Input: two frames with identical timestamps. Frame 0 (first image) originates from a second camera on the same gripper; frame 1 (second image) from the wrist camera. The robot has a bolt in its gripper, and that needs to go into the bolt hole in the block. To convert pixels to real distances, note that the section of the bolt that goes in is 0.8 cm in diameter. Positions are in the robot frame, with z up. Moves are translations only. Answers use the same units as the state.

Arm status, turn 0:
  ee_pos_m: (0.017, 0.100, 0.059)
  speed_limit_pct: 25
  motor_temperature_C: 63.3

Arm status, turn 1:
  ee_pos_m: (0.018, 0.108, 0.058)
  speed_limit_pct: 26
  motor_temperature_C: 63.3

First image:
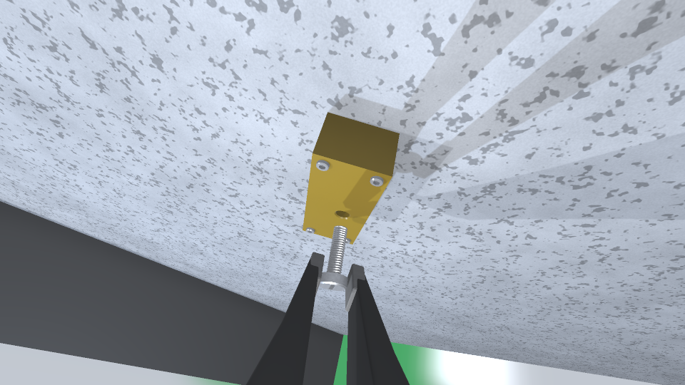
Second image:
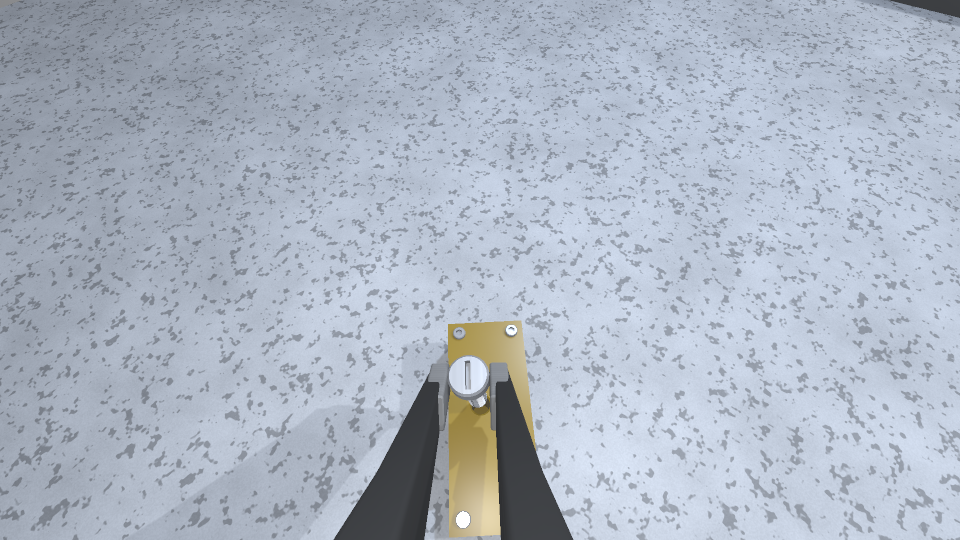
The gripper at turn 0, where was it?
(0.017, 0.100, 0.059)
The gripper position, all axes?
(0.018, 0.108, 0.058)
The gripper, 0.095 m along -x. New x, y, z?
(-0.077, 0.108, 0.058)
